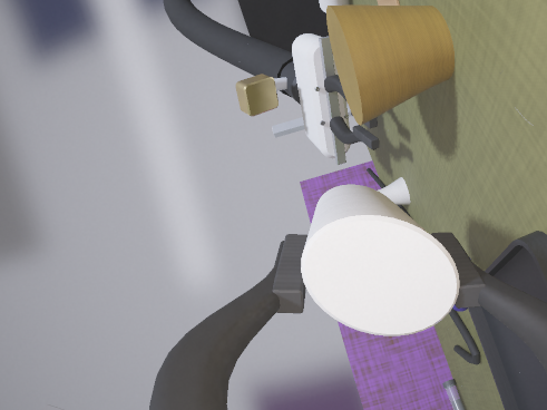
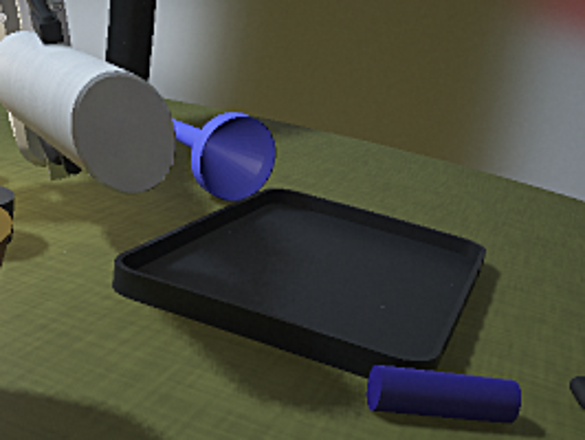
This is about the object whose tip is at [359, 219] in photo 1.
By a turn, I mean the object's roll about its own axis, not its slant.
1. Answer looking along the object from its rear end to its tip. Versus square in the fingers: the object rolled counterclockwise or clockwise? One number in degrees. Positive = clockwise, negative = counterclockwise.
22

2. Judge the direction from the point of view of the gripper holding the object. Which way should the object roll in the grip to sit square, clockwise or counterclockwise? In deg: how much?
counterclockwise, 22°

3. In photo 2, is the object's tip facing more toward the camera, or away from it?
toward

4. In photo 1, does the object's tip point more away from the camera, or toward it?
away

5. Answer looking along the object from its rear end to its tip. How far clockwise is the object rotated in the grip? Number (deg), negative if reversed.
22
